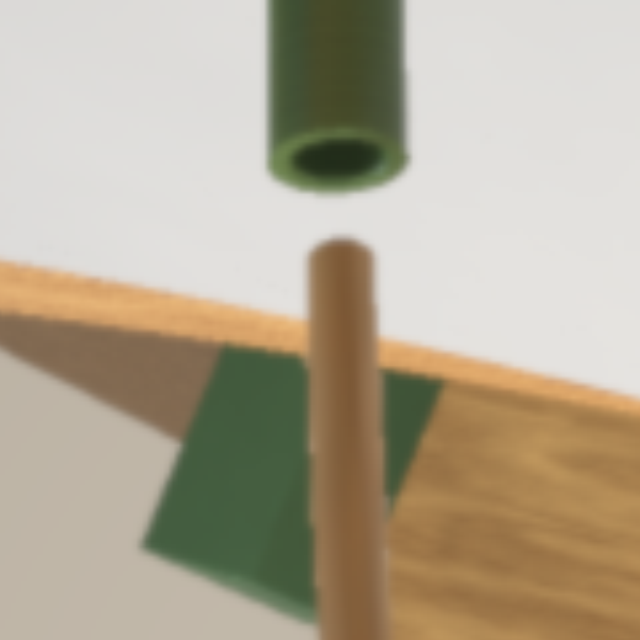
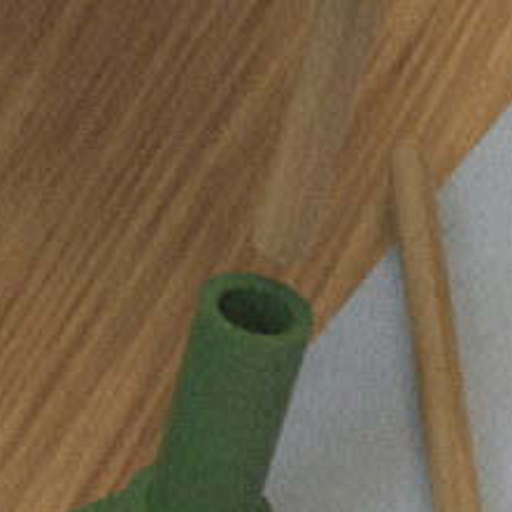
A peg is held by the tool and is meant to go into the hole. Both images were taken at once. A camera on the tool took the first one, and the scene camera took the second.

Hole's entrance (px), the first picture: [338, 162]
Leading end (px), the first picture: [340, 247]
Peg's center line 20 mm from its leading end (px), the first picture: [348, 486]
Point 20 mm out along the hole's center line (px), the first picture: [344, 393]
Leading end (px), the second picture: [278, 252]
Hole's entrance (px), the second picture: [257, 307]
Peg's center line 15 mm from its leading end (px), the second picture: [316, 119]
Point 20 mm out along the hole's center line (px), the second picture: [306, 133]
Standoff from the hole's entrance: 7 mm
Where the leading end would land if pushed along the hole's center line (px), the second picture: [260, 313]
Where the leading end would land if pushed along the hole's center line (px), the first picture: [338, 167]

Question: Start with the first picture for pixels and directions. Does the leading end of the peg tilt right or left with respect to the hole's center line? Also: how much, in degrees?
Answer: Left, 0.1°

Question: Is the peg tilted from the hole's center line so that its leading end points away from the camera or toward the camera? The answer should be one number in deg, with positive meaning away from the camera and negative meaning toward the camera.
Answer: 0.0

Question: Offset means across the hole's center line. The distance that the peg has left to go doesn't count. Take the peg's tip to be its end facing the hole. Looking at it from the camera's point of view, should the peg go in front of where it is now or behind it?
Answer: front

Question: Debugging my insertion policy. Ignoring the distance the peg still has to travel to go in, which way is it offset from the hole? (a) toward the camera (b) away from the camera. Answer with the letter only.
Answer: b

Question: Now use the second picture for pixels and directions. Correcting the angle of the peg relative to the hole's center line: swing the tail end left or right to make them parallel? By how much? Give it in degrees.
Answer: Left, 0.1°

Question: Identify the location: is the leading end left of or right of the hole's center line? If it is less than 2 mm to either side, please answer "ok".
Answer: ok
